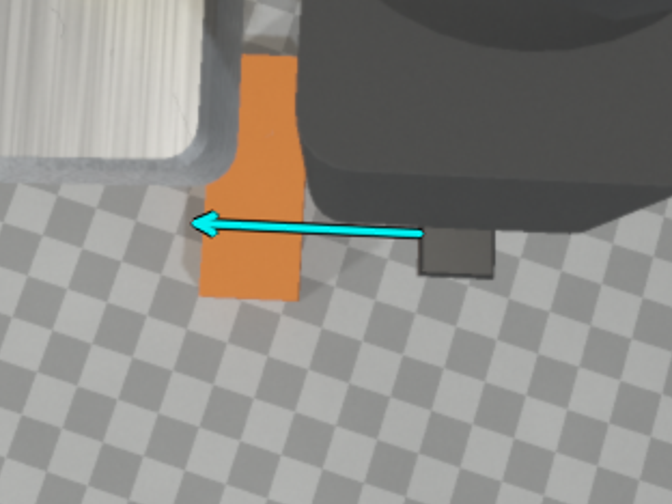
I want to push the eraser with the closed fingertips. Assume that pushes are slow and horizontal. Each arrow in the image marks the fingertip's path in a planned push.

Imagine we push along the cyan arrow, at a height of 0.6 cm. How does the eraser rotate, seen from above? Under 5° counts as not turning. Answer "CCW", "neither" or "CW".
CW
